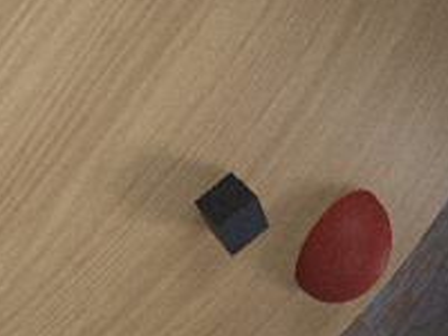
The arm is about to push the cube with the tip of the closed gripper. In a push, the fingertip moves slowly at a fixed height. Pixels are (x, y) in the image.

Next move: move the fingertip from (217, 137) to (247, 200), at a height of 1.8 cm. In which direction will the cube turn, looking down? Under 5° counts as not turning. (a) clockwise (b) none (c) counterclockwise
a
